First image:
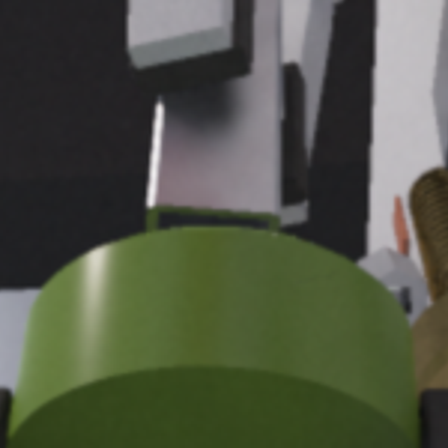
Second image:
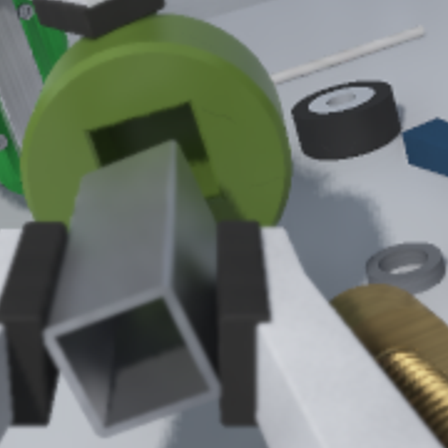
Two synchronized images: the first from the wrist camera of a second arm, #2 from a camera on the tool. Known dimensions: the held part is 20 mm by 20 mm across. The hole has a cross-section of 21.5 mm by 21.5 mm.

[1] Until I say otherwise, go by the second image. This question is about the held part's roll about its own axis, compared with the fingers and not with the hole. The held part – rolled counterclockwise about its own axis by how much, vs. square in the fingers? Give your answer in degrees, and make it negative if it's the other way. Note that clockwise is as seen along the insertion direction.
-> 23
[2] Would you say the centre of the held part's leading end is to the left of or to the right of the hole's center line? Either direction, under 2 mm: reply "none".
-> none
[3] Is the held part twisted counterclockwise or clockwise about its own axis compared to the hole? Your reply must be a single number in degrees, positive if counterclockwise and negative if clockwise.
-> 6
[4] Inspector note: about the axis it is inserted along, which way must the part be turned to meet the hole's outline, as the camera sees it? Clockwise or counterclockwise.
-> clockwise
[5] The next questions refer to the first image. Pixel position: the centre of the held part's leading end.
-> (210, 250)
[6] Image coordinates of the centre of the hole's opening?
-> (207, 344)
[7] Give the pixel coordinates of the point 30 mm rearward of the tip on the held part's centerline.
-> (217, 113)
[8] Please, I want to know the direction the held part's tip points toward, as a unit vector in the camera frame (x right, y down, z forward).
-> [-0.01, 0.77, -0.64]
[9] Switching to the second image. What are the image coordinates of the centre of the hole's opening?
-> (155, 166)
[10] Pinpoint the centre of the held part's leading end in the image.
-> (148, 202)
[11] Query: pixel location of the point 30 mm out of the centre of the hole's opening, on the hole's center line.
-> (149, 234)
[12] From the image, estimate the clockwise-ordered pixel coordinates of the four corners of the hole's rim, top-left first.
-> (88, 133), (190, 104), (220, 198), (122, 225)
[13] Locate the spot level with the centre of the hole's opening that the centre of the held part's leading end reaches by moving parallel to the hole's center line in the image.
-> (152, 166)
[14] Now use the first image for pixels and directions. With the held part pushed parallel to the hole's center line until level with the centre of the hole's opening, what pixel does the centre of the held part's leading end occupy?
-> (205, 342)
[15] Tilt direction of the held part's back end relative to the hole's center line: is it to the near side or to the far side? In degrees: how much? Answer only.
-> 0 degrees
